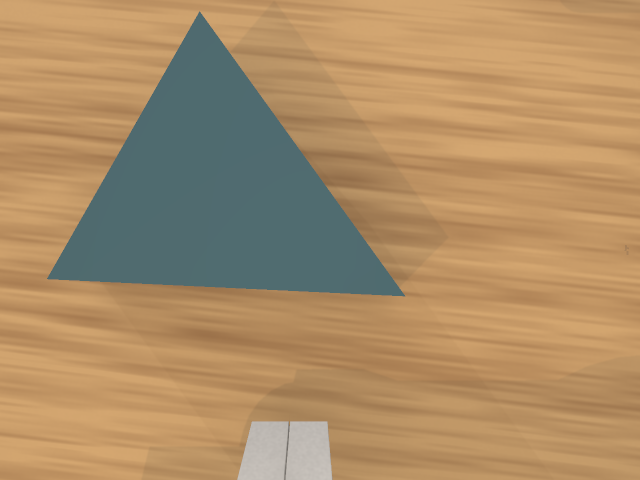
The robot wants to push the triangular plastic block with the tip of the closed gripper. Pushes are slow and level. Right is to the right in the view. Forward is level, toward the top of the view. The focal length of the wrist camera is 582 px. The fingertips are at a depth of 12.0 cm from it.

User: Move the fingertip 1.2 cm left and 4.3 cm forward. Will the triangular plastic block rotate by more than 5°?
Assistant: No.

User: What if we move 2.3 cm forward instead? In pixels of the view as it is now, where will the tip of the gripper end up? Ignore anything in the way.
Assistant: [292, 335]

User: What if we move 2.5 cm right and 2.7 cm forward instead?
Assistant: [411, 319]
